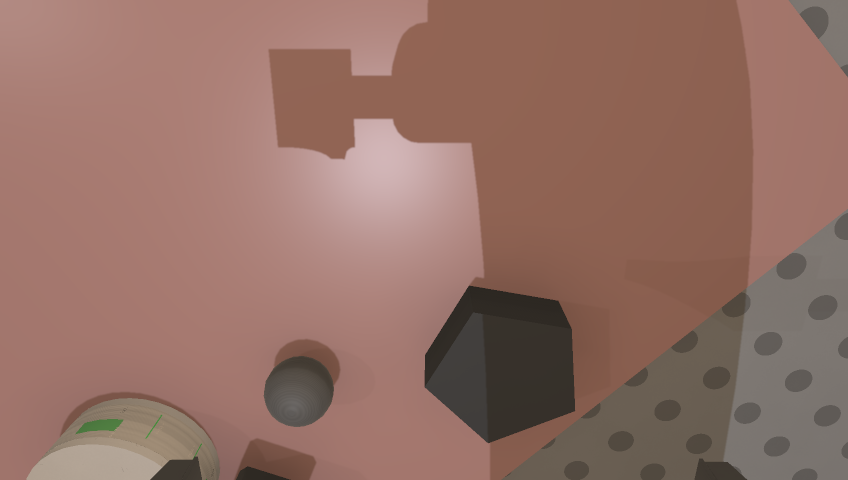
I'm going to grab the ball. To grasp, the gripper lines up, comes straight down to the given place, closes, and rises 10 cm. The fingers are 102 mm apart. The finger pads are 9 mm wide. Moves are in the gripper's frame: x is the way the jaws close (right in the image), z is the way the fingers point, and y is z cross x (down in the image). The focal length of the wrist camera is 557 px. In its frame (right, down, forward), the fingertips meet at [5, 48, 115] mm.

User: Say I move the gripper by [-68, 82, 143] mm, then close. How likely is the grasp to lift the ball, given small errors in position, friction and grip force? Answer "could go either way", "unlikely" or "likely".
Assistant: likely
